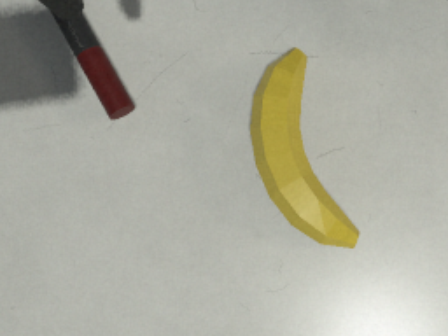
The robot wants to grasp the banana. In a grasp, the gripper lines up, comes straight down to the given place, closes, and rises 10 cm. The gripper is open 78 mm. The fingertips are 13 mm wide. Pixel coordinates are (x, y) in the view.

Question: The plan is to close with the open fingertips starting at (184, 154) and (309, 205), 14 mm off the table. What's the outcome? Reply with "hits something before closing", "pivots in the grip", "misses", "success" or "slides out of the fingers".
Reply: hits something before closing
